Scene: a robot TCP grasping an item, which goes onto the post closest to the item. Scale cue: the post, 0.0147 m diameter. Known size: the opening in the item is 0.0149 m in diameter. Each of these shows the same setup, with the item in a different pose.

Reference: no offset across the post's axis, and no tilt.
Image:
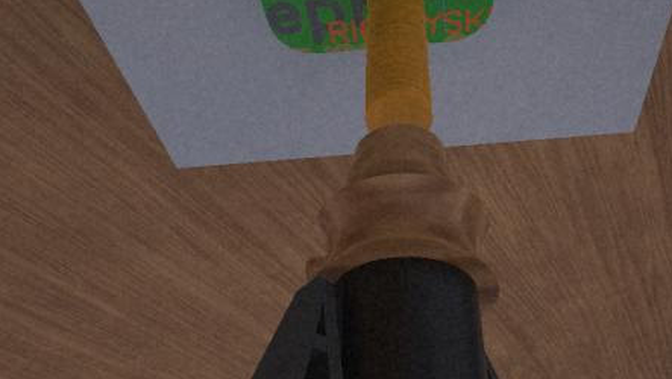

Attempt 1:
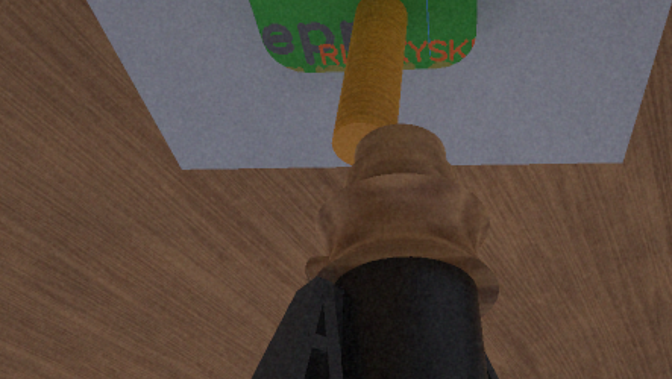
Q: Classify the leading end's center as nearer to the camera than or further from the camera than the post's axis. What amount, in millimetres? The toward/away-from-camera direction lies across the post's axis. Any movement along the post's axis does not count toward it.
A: 10.0 mm nearer
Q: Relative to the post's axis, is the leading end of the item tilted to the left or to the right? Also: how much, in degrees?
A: 5° left

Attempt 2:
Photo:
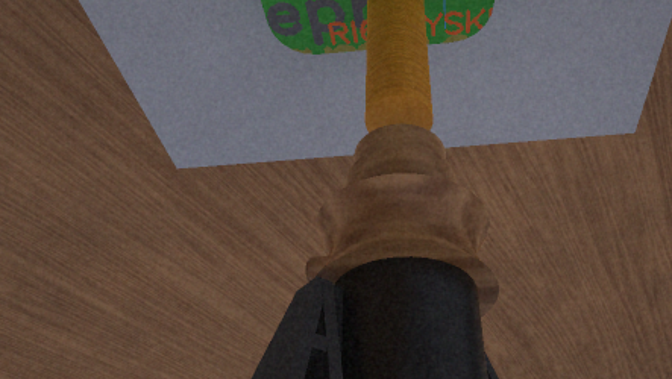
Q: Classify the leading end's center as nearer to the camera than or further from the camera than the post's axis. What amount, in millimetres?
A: 0.0 mm
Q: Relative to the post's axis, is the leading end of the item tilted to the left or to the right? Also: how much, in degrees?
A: 0°

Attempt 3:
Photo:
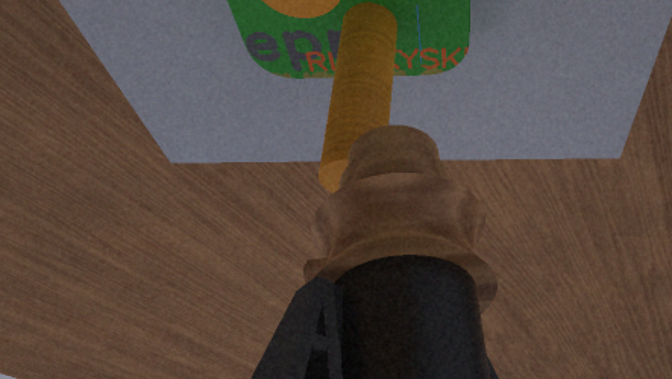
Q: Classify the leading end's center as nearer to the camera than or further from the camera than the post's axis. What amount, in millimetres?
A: 11.7 mm nearer
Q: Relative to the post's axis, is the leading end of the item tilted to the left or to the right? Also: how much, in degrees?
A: 6° left

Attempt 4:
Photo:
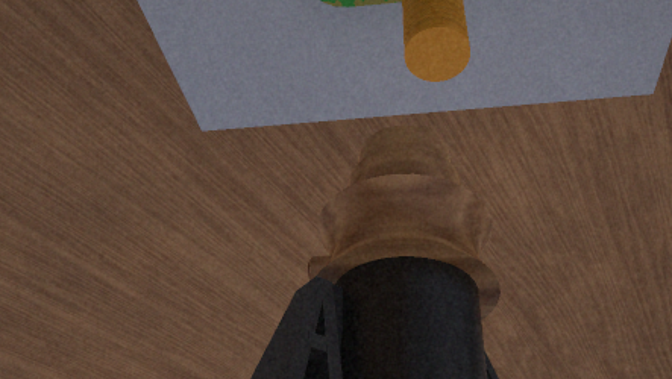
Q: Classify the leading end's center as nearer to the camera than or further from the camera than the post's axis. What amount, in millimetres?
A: 5.9 mm further
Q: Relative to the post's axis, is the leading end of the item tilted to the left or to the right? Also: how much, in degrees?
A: 1° right

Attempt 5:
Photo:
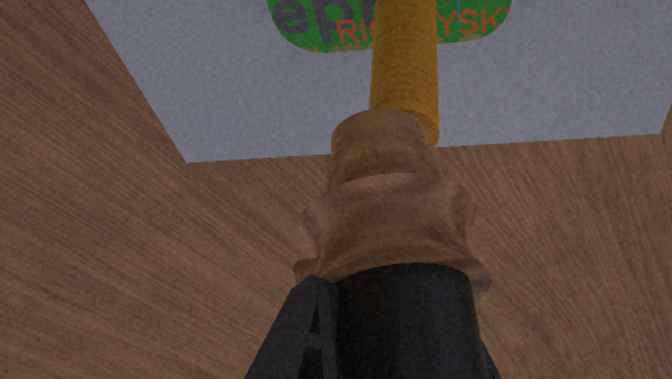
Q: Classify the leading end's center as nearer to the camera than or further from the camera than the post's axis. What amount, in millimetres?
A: 2.5 mm nearer
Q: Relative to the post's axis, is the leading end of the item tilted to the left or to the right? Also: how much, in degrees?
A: 8° left
